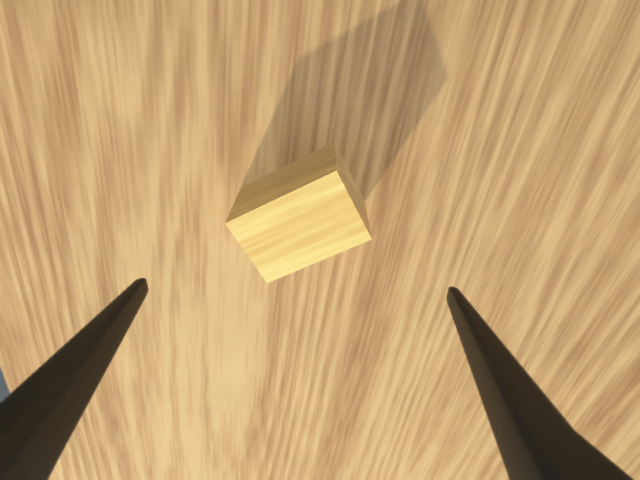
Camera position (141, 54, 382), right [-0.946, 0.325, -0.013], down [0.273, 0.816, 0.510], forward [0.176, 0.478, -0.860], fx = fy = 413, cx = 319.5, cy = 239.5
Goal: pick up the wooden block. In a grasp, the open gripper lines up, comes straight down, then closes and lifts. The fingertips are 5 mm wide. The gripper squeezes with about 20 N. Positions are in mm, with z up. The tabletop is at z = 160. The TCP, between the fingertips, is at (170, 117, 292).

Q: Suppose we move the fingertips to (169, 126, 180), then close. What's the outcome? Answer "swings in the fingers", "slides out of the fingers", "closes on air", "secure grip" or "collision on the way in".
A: slides out of the fingers

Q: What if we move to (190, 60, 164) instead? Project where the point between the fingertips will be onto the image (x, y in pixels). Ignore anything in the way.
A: (232, 47)

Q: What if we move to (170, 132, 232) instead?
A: (318, 227)

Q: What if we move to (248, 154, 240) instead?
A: (174, 324)

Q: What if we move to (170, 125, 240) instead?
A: (312, 223)
